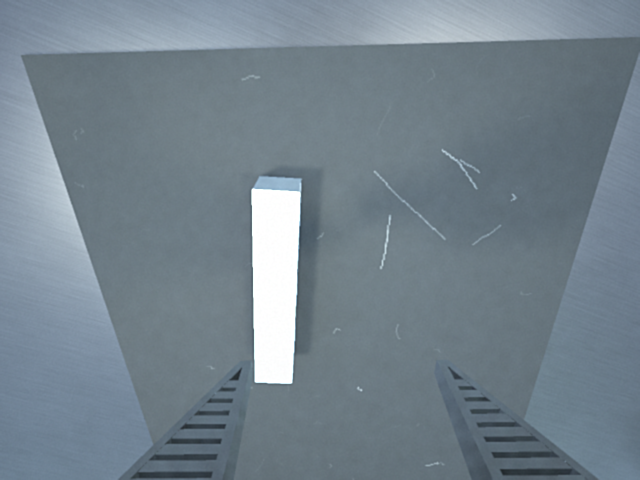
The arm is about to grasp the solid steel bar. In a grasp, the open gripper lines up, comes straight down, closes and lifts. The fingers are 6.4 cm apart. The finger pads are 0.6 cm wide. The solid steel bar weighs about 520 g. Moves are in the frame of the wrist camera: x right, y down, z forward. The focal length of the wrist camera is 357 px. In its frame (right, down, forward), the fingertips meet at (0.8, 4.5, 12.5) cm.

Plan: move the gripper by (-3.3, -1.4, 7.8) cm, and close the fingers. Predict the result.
It's held firmly, and lifts cleanly.
